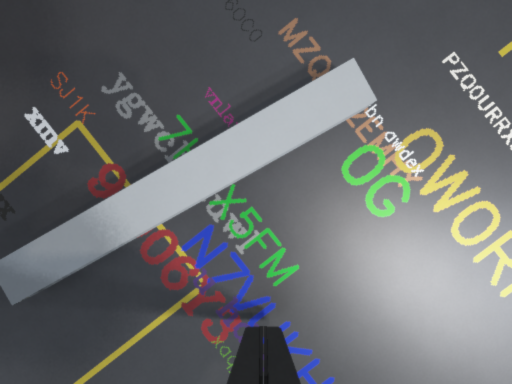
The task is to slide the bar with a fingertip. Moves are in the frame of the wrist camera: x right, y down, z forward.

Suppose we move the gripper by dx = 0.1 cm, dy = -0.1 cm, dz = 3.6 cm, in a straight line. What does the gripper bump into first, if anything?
The table

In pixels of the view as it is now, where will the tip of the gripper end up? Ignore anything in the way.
(263, 294)

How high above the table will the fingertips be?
-2.8 cm
